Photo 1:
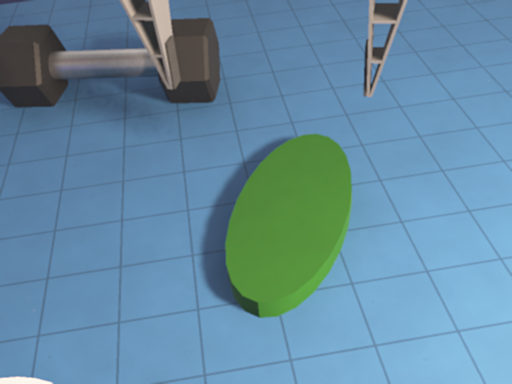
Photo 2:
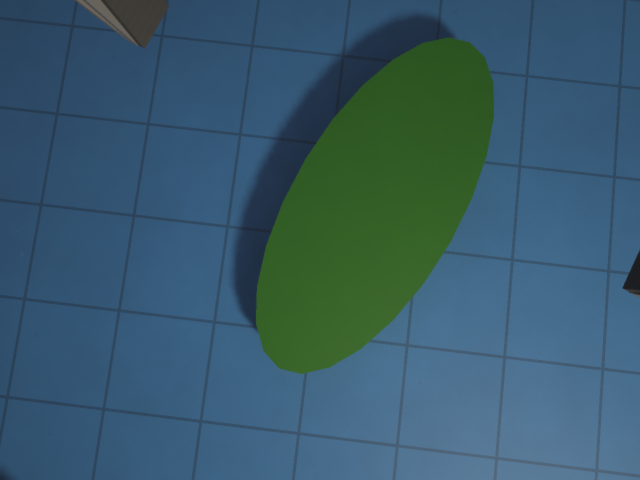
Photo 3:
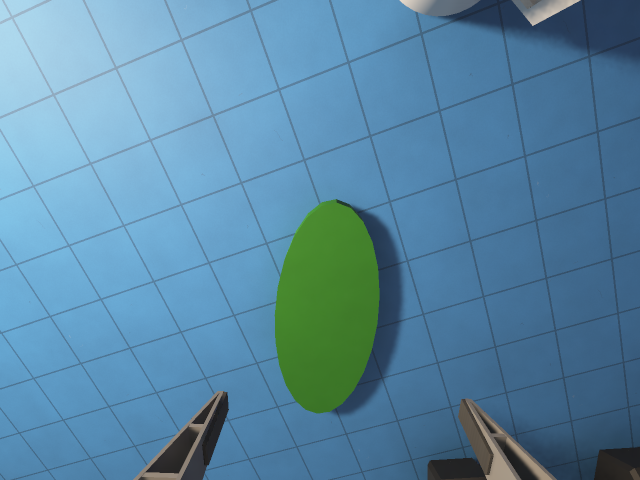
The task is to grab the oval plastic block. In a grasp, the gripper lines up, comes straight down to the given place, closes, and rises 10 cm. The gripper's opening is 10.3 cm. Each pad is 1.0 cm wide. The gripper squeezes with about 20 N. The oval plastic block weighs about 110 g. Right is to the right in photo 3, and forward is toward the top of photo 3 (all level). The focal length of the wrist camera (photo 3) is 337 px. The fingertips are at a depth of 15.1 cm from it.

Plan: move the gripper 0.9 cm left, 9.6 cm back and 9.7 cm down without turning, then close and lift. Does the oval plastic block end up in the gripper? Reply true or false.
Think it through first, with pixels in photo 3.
Open fingertips: (260, 407) and (387, 411)
Their height above the table: 0.6 cm
Way in: clear.
The fingers overlap it by 0.7 cm from their tips.
They only catch its edge, so the first finger pushes it aside.
Answer: false
